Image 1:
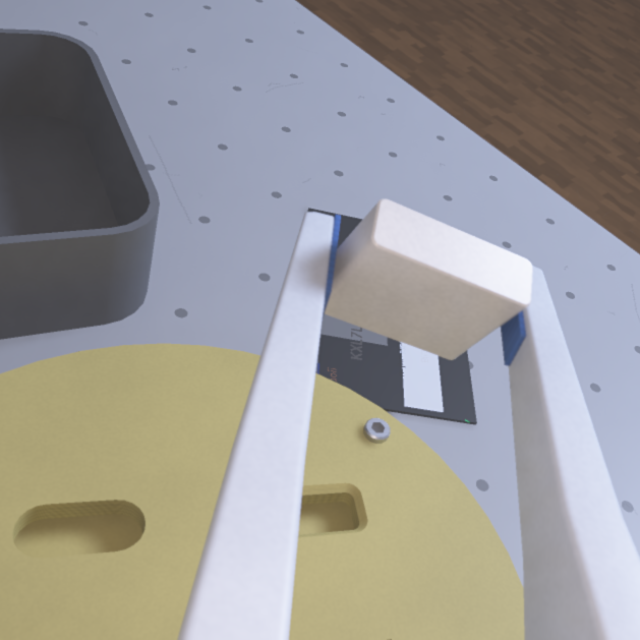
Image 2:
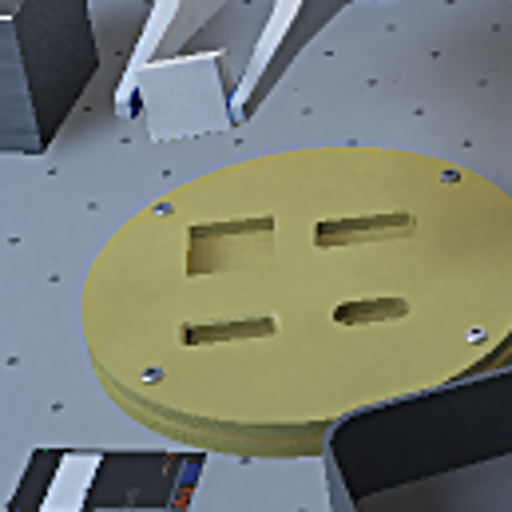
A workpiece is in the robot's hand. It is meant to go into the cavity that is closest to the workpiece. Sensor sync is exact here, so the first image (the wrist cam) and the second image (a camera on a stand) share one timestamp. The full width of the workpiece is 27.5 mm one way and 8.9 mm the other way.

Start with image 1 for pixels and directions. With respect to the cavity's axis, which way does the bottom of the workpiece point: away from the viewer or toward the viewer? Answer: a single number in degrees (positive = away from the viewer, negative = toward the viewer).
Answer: +15
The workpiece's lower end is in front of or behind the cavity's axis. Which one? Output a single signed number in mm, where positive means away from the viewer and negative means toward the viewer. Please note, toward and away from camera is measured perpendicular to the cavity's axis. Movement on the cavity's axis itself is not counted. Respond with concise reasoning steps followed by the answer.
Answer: Image 1: bottom at (388, 314), cavity at (298, 511)
Image 2: bottom at (198, 133), cavity at (229, 327)
Let g be the gap along the axis, d the offset away from image 1's camera, and s the offset to the right in image 1
s ≈ 2.5 mm
In image 1 it looks 34.8 mm out along the axis: 0.56 g + 0.83 d - 0.01 s = 34.8
In image 2 it looks 59.6 mm out along the axis: 0.8 g - 0.49 d + 0.34 s = 59.6
Solving: g = 70.1 mm, d = -5.4 mm
=> -5.4
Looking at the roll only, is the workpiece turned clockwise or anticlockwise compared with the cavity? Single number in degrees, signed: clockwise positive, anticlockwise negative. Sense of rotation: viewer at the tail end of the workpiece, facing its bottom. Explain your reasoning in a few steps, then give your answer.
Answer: Across its bottom, its midline runs from (315, 286) to (457, 340)
Matched to the cavity, that would run from (313, 307) to (457, 320)
So it's rolled about 16° clockwise
=> +16
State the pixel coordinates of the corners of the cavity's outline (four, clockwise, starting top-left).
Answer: (233, 496), (353, 488), (362, 525), (238, 536)
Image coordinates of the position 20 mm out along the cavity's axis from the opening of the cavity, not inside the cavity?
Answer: (318, 458)
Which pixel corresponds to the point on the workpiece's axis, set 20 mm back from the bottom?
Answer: (447, 261)
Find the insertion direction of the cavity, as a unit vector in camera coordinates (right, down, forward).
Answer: [-0.30, 0.74, 0.60]
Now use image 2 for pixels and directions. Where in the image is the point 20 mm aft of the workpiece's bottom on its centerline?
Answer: (182, 69)
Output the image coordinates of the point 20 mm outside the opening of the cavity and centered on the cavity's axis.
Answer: (220, 277)
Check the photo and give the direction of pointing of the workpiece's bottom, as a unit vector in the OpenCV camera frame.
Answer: [0.21, 0.95, 0.23]
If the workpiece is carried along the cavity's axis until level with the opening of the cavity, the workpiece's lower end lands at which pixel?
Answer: (231, 316)
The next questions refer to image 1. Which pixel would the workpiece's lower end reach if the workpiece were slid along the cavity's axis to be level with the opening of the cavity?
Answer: (301, 535)
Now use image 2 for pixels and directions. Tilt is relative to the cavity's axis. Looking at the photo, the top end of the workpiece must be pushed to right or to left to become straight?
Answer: right
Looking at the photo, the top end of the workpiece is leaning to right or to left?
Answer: left
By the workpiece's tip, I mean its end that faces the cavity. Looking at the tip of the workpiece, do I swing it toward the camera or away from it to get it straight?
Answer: Away
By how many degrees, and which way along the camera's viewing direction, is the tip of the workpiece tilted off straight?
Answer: 21° toward the camera
